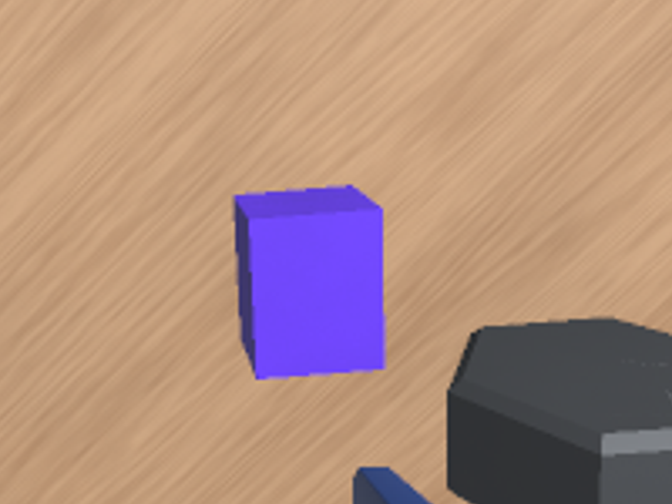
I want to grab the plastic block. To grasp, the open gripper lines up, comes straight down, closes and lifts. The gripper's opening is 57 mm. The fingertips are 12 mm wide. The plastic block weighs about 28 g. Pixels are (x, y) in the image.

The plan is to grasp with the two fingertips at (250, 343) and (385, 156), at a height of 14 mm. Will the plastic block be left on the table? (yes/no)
yes
